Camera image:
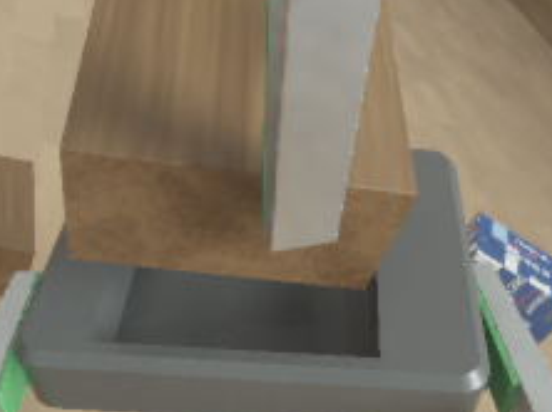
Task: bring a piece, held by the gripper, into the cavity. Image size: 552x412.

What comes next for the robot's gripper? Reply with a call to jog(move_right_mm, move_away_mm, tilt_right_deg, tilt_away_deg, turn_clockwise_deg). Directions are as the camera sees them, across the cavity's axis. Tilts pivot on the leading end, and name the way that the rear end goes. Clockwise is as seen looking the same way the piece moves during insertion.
jog(3.0, -6.0, -11, 10, 6)
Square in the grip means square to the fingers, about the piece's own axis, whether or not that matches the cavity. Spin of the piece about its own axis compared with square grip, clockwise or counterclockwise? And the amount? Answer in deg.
12° clockwise
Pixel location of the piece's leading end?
(226,166)
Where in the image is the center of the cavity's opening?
(246,246)
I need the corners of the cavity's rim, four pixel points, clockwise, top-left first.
(146,162), (373,170), (380,358), (87,341)
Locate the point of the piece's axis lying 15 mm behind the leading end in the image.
(237,107)
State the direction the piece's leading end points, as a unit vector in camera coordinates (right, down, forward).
[-0.18, 0.56, 0.81]
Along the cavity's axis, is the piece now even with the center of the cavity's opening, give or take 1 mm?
no
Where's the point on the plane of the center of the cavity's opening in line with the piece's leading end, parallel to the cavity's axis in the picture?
(230,227)
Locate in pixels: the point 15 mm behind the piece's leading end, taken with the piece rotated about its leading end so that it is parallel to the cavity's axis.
(220,98)
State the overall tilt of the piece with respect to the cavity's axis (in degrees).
15
